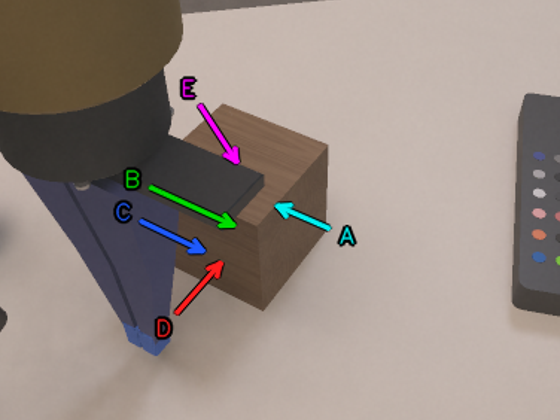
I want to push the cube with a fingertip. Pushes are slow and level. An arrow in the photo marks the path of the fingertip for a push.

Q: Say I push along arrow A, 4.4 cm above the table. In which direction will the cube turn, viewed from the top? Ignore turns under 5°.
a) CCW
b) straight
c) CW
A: b

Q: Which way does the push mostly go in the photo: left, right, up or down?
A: left
